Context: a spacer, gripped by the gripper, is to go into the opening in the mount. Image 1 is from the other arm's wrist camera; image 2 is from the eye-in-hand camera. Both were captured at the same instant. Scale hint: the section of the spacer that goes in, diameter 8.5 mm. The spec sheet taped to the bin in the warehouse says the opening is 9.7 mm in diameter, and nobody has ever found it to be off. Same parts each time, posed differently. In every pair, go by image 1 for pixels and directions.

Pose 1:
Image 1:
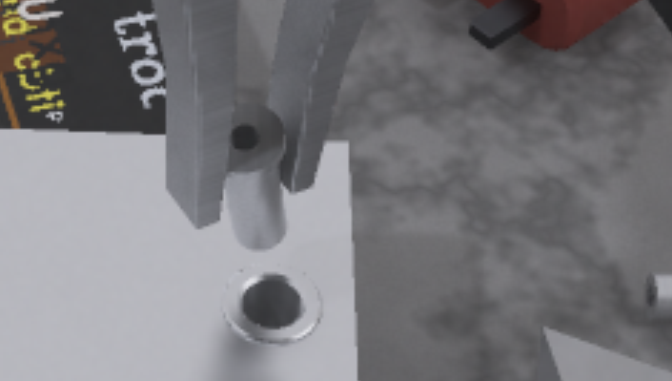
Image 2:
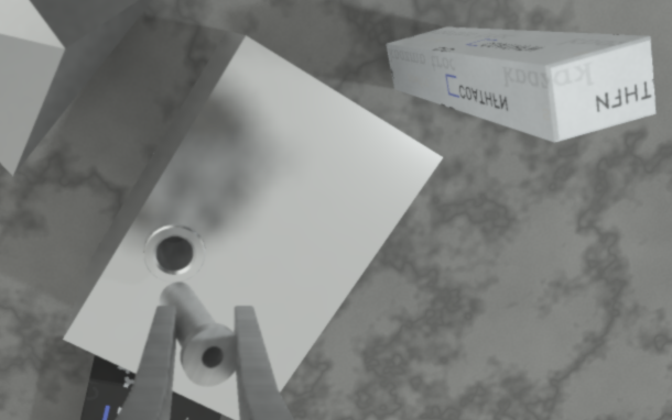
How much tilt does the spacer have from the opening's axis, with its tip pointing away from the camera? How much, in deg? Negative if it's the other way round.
12.9
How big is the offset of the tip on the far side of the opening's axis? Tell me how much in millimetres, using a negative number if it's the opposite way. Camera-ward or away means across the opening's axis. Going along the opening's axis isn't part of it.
3.7
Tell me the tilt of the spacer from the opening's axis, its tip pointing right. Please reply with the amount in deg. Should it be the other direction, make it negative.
7.2
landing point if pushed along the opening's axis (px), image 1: [254, 280]
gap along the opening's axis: 13.5 mm

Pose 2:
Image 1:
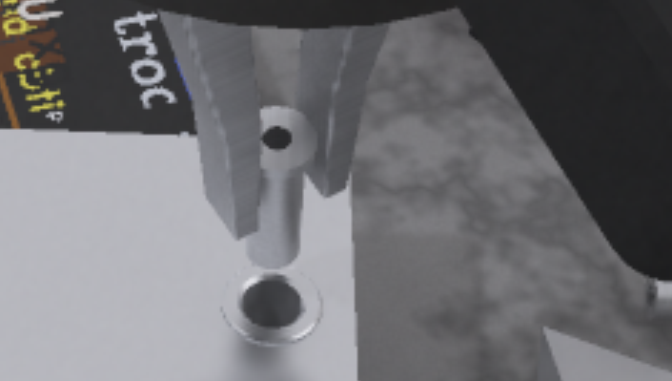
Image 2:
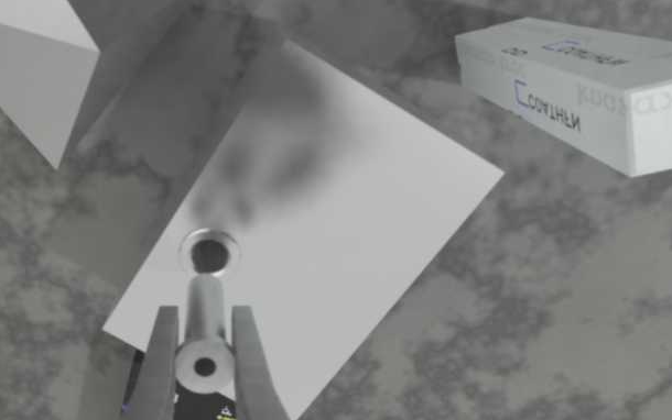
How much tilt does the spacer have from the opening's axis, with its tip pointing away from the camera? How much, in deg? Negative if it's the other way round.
5.0
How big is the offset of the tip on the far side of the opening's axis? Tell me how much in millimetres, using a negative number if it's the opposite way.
1.5
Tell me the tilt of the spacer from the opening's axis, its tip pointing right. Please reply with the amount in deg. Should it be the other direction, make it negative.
2.3
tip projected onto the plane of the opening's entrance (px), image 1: [266, 292]
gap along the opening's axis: 11.7 mm

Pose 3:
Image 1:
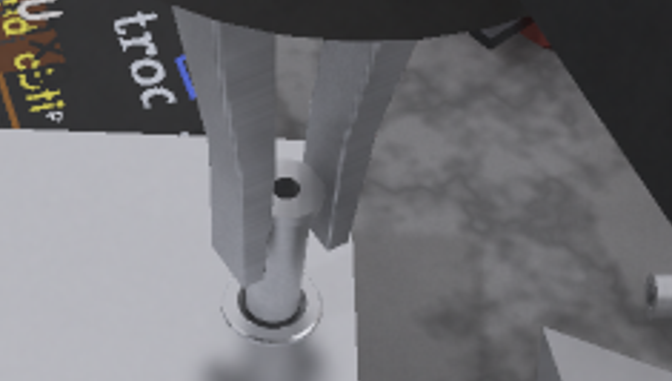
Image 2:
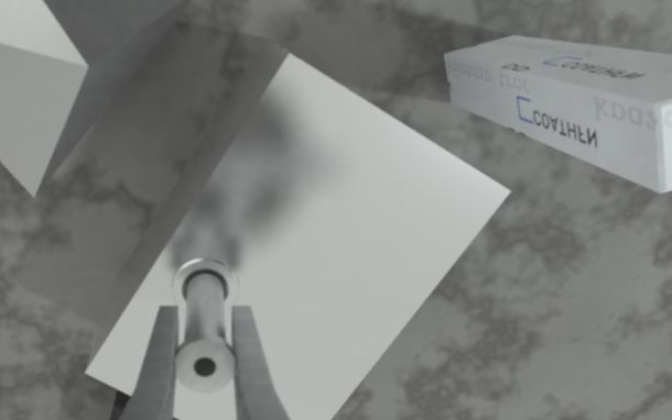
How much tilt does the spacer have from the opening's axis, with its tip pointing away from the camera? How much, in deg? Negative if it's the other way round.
0.0
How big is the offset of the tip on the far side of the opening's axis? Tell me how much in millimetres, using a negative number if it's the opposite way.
0.0
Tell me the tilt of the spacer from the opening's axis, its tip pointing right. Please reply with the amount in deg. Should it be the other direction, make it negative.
0.0
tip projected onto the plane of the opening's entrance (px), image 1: [272, 301]
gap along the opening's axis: 0.1 mm

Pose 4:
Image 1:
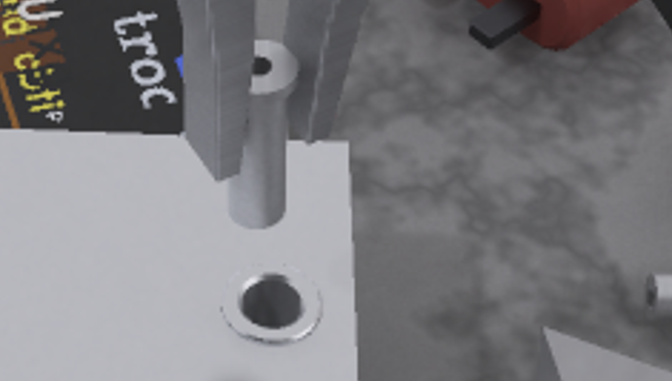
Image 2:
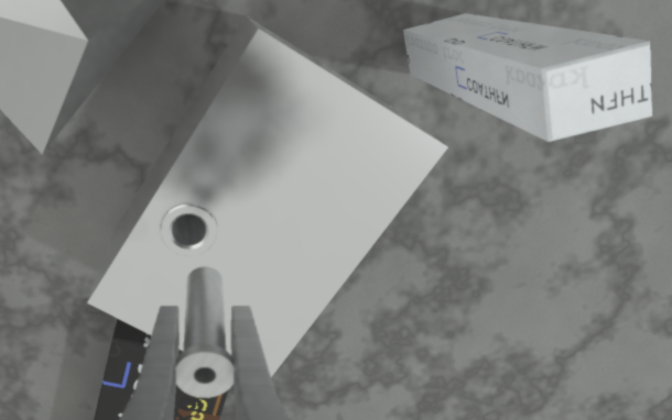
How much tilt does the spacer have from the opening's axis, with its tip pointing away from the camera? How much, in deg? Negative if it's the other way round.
-5.3
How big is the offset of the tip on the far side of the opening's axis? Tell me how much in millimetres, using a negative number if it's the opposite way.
-2.2
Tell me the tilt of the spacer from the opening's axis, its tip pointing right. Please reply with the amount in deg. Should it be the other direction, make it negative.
4.2
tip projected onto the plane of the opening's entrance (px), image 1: [246, 309]
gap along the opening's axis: 24.6 mm
